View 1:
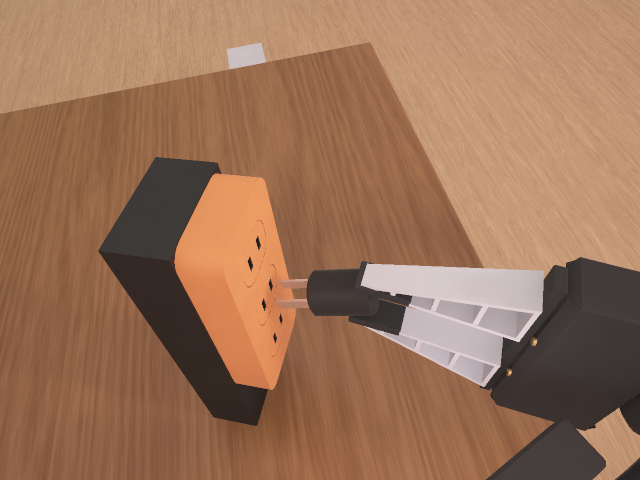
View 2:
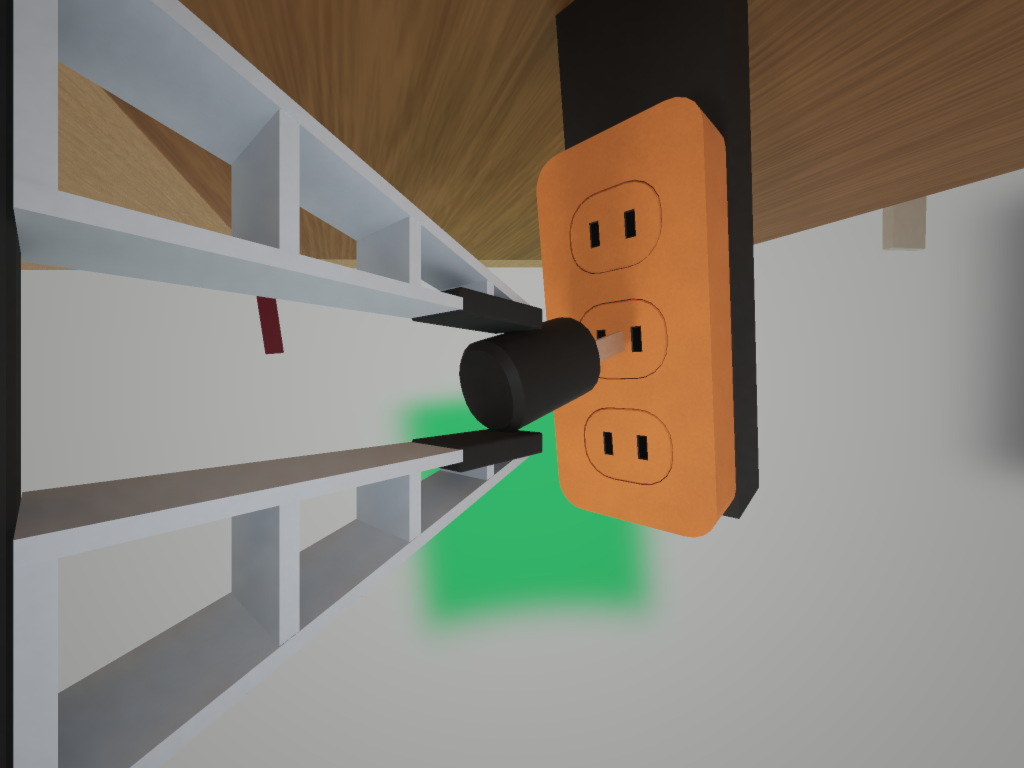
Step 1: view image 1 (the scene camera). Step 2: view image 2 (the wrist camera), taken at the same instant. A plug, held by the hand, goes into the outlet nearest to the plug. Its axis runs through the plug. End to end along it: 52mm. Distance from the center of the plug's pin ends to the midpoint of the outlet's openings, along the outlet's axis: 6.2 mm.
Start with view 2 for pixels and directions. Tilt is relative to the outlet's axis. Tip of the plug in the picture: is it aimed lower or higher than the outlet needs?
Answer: higher

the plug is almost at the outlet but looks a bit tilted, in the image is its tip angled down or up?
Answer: its tip is angled up.

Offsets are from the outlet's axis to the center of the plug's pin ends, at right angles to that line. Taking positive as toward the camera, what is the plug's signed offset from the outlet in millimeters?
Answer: -1.5 mm

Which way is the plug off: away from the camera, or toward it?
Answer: away

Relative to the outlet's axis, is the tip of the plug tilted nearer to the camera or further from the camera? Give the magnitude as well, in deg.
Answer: nearer, 5°

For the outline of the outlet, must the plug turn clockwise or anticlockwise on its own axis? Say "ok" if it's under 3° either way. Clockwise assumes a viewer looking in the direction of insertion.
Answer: ok

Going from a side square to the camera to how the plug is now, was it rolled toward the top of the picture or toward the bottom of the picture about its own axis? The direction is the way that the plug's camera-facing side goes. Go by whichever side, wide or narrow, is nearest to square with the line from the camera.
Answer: down
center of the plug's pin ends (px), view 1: [279, 294]
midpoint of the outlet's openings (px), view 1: [267, 294]
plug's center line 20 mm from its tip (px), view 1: [315, 293]
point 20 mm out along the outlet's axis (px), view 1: [303, 299]
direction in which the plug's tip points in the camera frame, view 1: [-0.96, 0.05, 0.28]
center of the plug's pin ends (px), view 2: [605, 341]
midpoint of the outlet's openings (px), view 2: [618, 340]
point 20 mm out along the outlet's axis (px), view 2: [586, 344]
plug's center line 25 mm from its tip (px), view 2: [556, 361]
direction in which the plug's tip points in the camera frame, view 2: [0.71, -0.30, 0.64]
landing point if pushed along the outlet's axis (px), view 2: [614, 340]
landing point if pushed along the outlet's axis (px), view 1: [268, 292]
